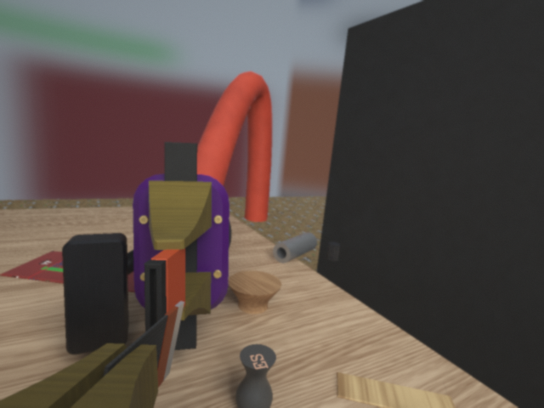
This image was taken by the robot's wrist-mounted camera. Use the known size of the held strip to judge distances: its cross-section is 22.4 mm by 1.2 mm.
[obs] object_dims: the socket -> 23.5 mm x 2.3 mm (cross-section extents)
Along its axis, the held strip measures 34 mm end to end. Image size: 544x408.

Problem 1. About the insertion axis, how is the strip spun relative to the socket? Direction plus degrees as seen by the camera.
CW 11°
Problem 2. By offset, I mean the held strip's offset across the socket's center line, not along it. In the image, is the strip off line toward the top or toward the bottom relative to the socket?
Toward the bottom
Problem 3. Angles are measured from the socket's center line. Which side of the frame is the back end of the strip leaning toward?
Left
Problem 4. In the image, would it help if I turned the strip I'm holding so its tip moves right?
No
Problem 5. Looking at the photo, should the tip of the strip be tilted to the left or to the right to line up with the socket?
To the left.
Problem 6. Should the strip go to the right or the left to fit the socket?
It should go to the left.
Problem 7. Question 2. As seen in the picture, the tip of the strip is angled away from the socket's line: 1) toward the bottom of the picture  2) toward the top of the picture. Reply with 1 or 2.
1
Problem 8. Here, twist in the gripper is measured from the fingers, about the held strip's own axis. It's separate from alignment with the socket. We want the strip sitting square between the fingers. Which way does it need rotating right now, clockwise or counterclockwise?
It needs rotating counterclockwise, by 11°.
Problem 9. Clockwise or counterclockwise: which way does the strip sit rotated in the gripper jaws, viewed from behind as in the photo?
Clockwise
